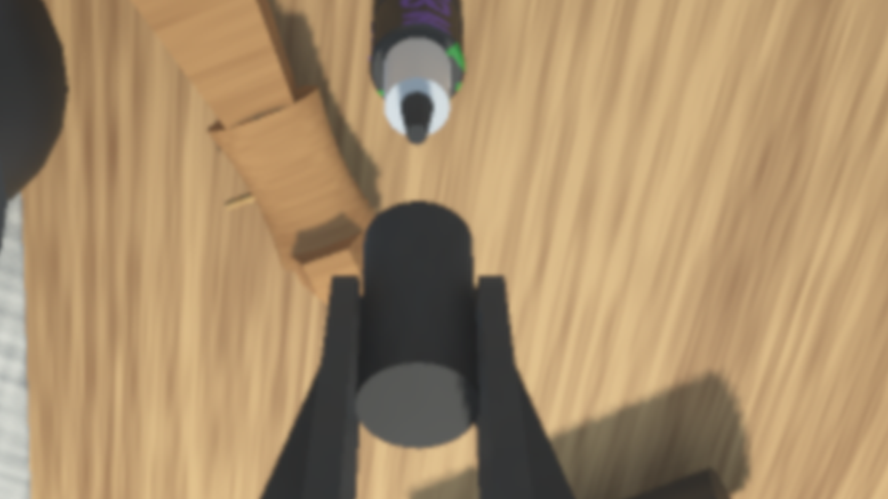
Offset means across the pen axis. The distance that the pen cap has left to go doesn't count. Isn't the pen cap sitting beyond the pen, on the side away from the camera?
Yes
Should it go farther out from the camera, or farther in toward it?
Farther in toward the camera, 1.5 mm.
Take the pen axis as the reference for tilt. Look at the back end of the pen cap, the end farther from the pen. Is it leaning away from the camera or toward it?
Away
